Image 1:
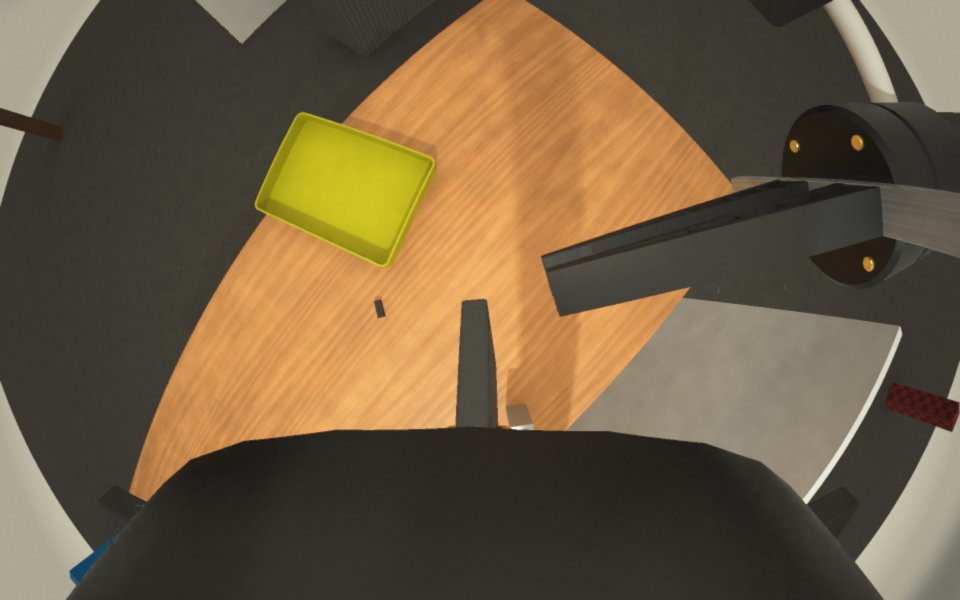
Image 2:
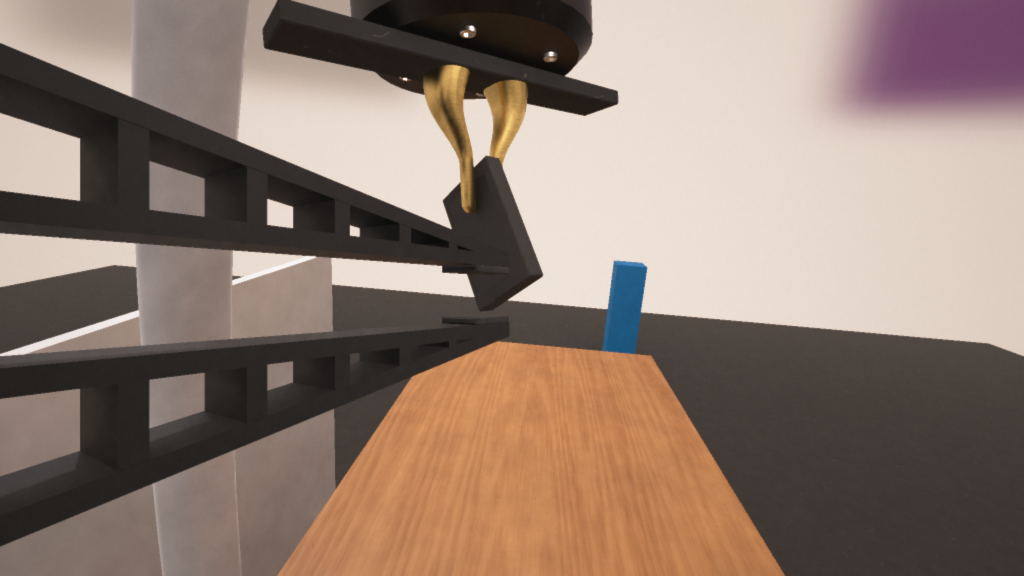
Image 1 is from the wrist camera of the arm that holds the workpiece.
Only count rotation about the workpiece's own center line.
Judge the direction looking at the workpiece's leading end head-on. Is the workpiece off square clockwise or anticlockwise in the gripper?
clockwise
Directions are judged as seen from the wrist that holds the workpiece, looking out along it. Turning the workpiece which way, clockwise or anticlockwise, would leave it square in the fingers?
clockwise
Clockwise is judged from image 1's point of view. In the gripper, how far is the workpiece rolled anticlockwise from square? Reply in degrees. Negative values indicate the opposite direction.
7
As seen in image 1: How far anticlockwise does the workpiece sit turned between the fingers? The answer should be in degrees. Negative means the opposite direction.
7
